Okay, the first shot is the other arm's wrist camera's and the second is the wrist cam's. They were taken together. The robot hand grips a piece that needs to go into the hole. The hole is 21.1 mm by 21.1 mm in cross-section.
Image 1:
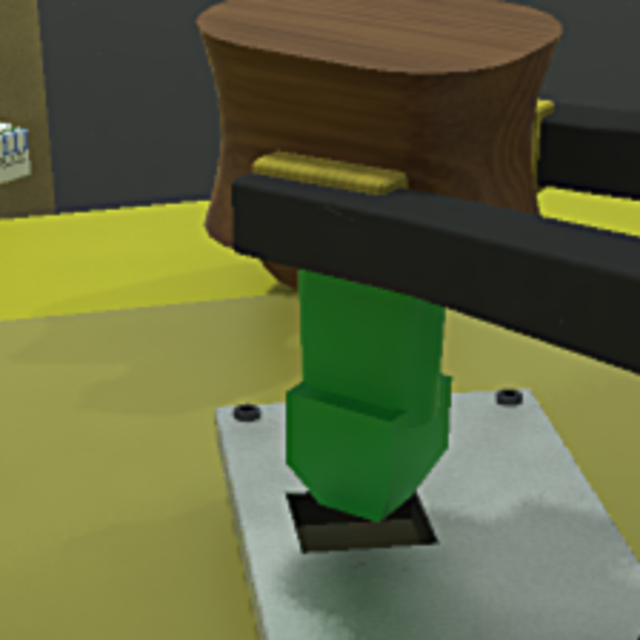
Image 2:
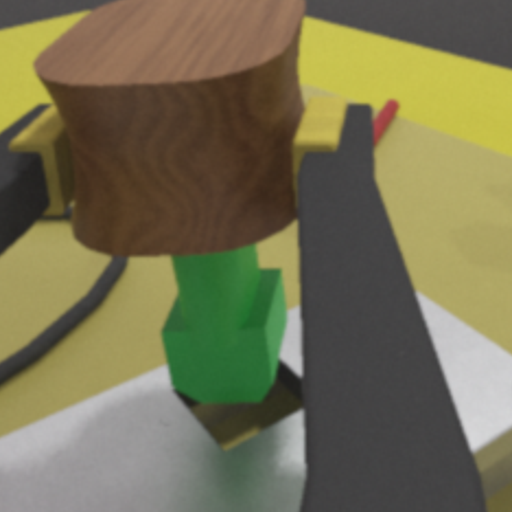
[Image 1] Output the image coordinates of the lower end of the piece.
[367, 498]
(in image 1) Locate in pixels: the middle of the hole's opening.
[360, 517]
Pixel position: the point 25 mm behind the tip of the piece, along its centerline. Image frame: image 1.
[370, 351]
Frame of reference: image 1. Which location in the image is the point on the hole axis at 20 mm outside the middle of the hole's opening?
[361, 400]
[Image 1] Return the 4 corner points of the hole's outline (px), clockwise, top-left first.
[287, 493], [412, 485], [436, 543], [303, 552]
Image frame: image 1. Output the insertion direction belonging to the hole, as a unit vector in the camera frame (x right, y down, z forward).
[0.00, 0.84, 0.55]
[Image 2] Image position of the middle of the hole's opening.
[247, 394]
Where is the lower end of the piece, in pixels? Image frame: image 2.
[237, 382]
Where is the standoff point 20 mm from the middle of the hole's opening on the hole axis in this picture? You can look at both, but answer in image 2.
[239, 308]
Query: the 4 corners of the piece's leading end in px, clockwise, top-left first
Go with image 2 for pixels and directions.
[216, 364], [270, 362], [260, 401], [203, 403]
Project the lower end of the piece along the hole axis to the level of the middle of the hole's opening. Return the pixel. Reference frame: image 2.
[239, 400]
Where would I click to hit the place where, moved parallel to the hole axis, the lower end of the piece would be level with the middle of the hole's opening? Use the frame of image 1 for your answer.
[366, 523]
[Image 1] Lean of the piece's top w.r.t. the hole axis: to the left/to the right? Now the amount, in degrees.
1° right
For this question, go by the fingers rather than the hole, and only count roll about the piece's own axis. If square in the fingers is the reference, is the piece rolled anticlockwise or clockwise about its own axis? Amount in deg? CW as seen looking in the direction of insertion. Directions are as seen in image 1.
0°
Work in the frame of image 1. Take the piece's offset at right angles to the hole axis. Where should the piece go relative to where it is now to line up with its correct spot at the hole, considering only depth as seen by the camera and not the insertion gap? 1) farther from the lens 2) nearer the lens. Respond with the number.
1
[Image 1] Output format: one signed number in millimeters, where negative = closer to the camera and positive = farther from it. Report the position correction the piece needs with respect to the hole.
2.0
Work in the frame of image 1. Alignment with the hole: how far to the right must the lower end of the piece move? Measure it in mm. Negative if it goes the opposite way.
-1.1
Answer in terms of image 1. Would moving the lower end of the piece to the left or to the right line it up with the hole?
left
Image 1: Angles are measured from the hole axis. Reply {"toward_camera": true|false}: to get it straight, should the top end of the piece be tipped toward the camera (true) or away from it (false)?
{"toward_camera": false}
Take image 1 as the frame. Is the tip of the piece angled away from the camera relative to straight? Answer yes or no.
yes
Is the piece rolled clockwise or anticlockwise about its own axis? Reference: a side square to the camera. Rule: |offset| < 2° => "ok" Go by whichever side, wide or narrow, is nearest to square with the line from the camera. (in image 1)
clockwise
